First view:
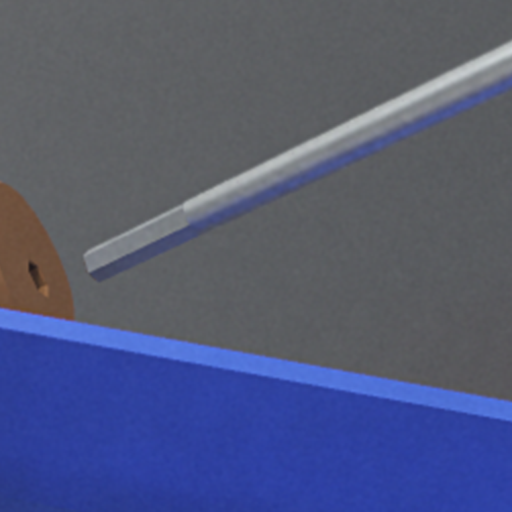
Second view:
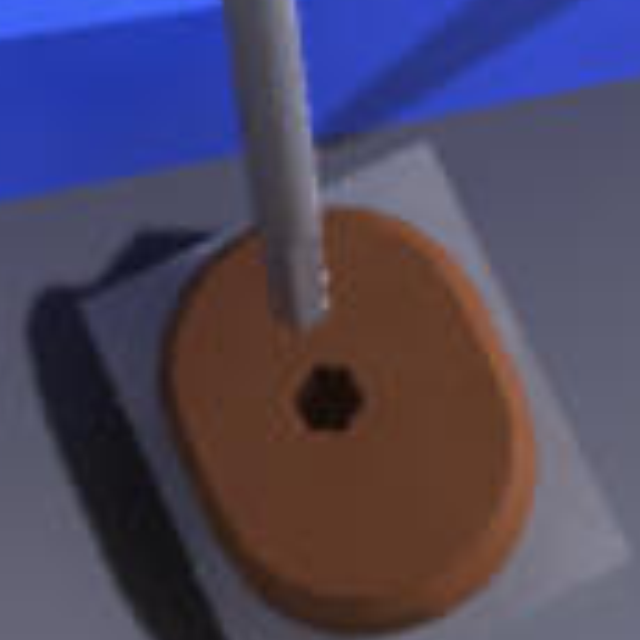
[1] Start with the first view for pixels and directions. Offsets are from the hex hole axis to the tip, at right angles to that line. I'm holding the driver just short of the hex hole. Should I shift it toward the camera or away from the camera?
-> I should shift it away from the camera.
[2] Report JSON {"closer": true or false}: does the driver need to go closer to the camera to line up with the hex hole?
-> {"closer": false}
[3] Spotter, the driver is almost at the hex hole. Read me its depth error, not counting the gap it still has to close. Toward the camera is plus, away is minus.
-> +3.4 mm
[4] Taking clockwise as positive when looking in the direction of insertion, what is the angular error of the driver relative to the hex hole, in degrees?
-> 20°
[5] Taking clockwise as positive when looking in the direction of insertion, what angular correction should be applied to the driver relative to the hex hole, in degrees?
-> -20°
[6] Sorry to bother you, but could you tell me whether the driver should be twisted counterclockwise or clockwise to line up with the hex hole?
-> Counterclockwise
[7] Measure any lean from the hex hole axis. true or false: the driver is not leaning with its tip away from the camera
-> false
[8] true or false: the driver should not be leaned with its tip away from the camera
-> true
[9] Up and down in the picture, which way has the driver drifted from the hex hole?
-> Down
